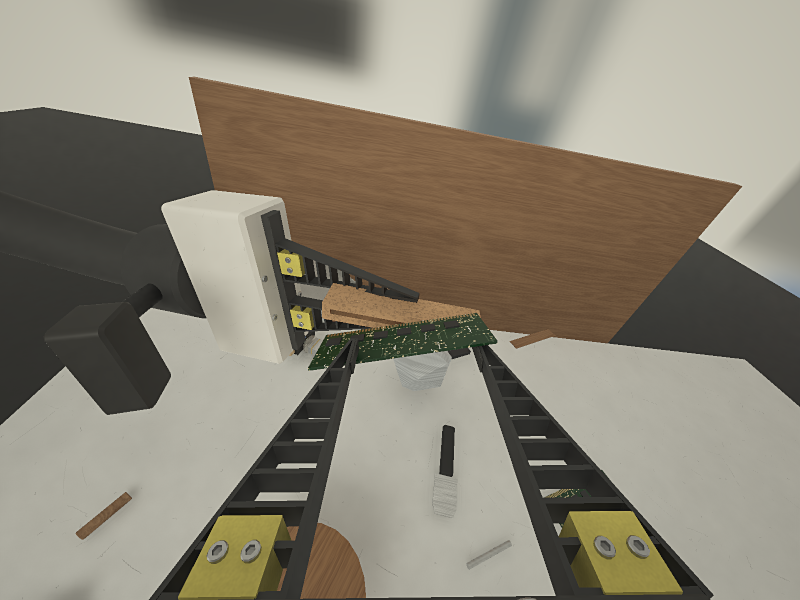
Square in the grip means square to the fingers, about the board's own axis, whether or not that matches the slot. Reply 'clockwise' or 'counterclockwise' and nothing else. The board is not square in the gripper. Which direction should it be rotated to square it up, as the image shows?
clockwise
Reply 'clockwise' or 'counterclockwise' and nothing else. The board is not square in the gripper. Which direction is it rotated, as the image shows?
counterclockwise
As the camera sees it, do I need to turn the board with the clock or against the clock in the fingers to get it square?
with
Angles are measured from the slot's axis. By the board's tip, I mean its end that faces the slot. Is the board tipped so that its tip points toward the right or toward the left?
Its tip points toward the left.
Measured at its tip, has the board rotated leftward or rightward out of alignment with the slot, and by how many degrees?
Leftward, 4.1°
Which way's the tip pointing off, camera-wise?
Away from the camera.
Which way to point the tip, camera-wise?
Toward the camera.
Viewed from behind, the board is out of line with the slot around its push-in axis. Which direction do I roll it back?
Clockwise
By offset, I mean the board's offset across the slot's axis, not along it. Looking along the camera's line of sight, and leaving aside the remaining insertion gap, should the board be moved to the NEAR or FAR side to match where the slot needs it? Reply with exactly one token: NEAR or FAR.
FAR
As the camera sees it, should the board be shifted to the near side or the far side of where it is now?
the far side
